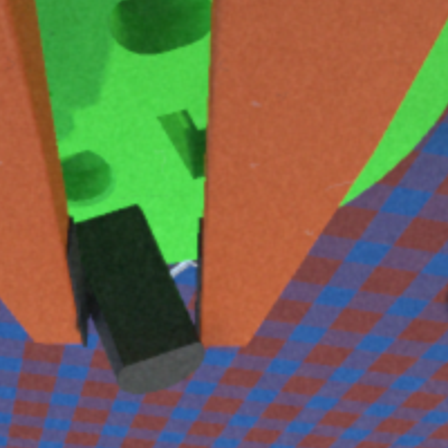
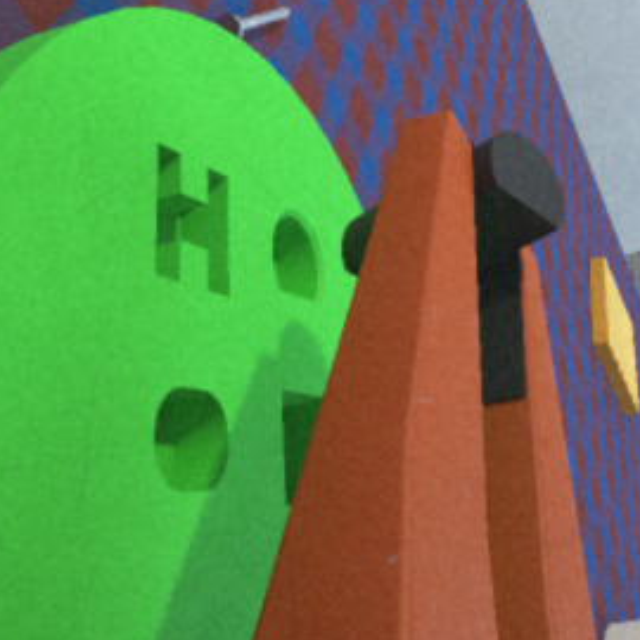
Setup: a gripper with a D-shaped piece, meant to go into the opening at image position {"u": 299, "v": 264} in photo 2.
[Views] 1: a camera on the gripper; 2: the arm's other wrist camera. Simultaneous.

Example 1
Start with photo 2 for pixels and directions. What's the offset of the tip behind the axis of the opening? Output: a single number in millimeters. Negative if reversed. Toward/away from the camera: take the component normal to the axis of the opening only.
-12.7
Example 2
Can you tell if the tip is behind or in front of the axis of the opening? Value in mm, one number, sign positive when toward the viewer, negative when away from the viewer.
+12.7
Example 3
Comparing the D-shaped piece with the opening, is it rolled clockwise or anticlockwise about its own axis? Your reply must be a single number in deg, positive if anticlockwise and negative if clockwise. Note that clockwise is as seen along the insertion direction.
-22.0
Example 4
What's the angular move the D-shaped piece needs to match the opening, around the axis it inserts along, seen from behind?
22.0 degrees counterclockwise
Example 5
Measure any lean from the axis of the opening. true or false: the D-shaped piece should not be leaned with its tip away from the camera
true
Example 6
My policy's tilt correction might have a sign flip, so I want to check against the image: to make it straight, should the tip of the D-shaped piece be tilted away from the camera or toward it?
The tip should be tilted toward the camera.
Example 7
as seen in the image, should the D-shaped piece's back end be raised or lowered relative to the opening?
it should be lowered.
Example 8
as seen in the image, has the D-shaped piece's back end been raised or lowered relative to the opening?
it's been raised.
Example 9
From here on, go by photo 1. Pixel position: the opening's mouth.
(69, 178)
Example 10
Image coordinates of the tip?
(103, 230)
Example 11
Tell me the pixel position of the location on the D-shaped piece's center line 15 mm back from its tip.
(132, 297)
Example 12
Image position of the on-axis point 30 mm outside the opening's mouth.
(58, 312)
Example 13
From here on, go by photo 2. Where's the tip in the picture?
(379, 263)
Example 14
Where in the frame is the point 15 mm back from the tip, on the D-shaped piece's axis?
(451, 223)
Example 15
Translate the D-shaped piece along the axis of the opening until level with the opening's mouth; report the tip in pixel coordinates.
(266, 289)
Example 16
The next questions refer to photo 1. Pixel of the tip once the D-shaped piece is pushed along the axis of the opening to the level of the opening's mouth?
(108, 143)
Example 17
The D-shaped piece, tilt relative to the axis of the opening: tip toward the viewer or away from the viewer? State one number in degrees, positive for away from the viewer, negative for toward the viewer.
+4.1
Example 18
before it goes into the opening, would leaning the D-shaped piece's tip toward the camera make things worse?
no
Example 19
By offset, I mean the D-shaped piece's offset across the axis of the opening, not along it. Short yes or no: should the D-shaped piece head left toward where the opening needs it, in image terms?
Yes
